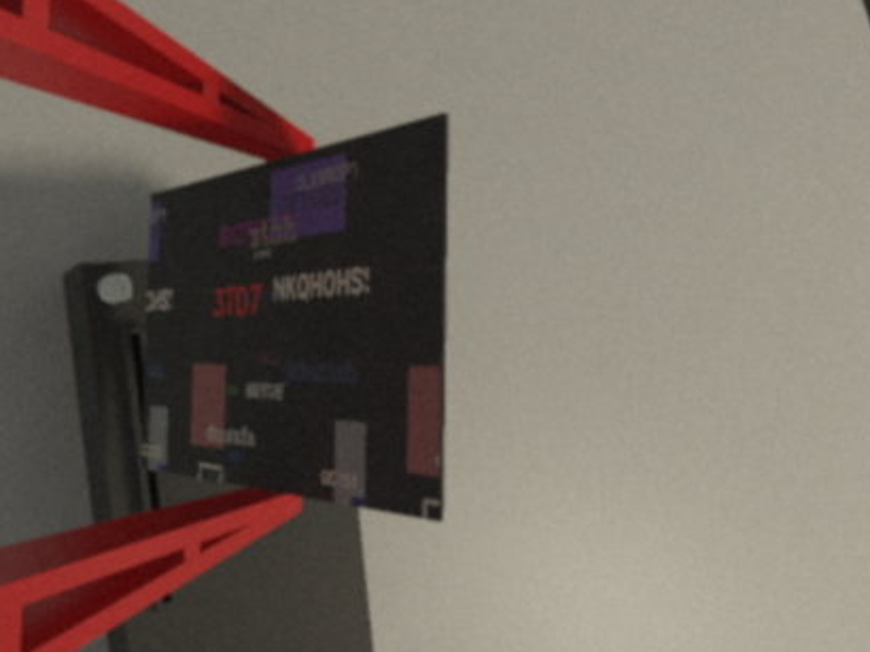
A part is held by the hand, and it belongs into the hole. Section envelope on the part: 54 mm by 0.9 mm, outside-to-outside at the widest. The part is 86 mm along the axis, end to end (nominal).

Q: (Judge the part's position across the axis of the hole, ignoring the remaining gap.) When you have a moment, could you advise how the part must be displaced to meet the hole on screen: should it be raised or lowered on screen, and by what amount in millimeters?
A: Lowered, 28.0 mm

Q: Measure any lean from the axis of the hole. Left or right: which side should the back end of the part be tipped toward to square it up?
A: Left

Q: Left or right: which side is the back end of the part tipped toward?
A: Right

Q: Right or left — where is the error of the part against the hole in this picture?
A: Left

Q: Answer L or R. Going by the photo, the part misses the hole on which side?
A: L

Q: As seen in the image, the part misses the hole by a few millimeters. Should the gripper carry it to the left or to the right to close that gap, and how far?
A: To the right, 1.2 mm

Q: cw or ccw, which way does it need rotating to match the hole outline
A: ccw
